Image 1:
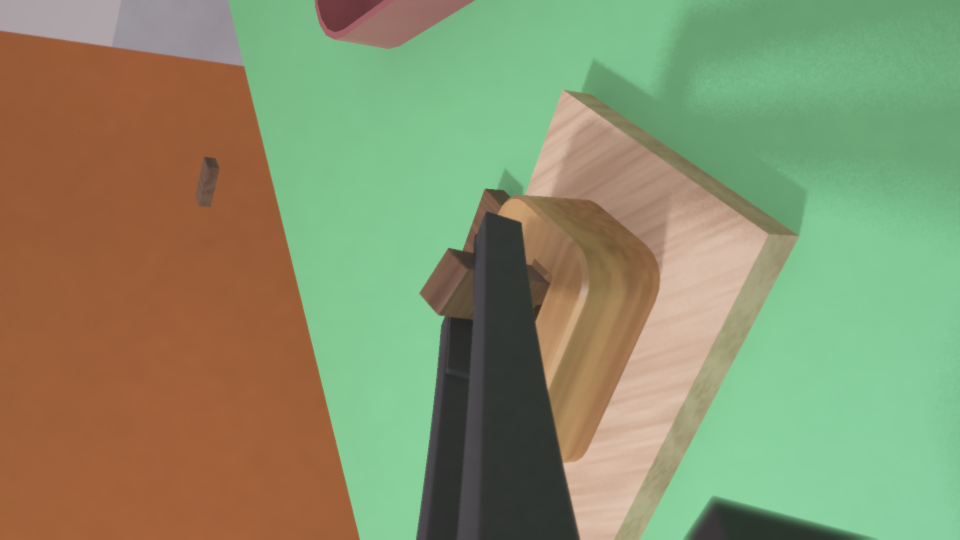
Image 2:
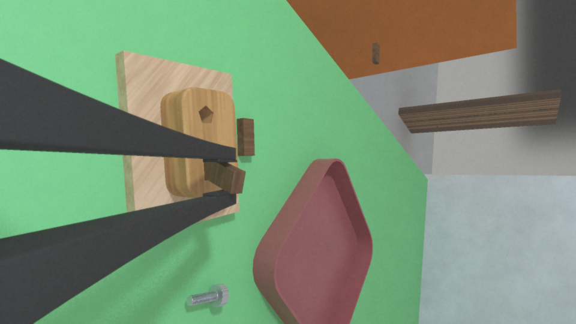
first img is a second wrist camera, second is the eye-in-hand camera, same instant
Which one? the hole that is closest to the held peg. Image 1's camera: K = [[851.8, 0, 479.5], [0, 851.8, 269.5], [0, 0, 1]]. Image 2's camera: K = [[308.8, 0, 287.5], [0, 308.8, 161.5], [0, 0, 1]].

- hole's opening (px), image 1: [534, 291]
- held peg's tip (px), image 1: [527, 295]
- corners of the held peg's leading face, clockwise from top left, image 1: [531, 265], [551, 284], [522, 325], [504, 305]
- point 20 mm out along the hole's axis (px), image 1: [456, 291]
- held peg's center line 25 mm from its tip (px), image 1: [452, 283]
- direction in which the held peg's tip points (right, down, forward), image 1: [0.63, 0.12, 0.77]
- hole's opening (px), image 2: [209, 168]
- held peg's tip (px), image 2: [211, 167]
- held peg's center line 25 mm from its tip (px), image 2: [235, 181]
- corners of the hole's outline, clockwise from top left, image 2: [203, 158], [214, 157], [216, 178], [204, 180]
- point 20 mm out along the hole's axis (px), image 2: [234, 168]
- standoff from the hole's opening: 2 mm
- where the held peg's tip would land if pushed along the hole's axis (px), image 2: [208, 167]
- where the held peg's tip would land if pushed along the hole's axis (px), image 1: [535, 295]
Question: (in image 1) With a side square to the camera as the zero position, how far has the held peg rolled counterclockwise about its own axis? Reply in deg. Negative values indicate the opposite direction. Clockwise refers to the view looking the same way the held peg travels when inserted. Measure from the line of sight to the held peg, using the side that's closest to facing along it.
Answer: -31
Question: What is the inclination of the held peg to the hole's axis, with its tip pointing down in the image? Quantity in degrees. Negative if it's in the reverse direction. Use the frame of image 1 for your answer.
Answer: 6
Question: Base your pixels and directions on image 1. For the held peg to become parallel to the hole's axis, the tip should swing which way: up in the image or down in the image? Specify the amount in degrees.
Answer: up, 6°
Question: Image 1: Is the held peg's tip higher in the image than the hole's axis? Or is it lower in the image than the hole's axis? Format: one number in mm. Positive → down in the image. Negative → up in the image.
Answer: 1
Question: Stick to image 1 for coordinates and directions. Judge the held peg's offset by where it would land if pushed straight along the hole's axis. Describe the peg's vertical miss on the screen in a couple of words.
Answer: Too far down
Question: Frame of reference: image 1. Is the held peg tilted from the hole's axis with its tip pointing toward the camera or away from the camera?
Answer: away
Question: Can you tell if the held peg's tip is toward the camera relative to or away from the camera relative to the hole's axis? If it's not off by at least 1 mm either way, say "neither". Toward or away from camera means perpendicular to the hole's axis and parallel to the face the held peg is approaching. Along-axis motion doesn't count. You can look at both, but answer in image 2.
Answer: neither
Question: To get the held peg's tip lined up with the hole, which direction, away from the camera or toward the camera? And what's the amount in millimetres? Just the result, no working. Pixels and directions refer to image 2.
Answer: away, 1 mm
